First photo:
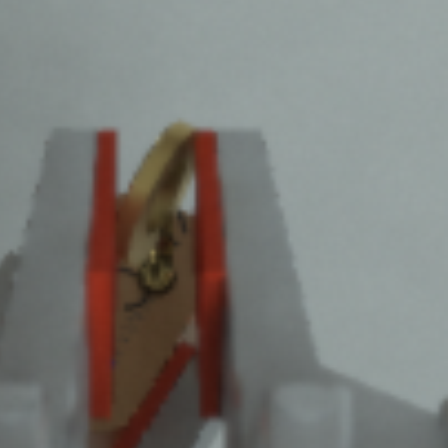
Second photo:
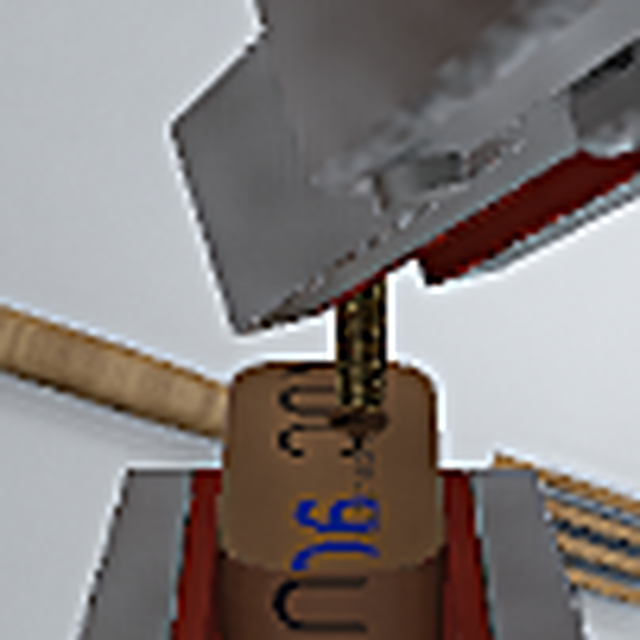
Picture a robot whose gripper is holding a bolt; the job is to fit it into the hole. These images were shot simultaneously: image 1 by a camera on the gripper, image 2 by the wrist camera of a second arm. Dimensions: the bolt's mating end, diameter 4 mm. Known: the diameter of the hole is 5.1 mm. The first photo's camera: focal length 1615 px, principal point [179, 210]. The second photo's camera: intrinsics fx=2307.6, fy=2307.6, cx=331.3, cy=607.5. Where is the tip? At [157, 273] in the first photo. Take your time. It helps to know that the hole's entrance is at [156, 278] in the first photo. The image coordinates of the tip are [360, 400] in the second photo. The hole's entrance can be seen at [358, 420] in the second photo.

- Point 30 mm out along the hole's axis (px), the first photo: [156, 167]
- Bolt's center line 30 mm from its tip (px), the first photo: [156, 160]
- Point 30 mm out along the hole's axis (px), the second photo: [360, 59]
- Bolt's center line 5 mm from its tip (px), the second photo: [361, 344]
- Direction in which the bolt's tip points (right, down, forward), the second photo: [0.00, 0.82, 0.57]
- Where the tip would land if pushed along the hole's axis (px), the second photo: [360, 420]
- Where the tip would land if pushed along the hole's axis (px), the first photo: [157, 279]
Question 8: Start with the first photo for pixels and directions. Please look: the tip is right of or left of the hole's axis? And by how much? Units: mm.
Right, 0.1 mm
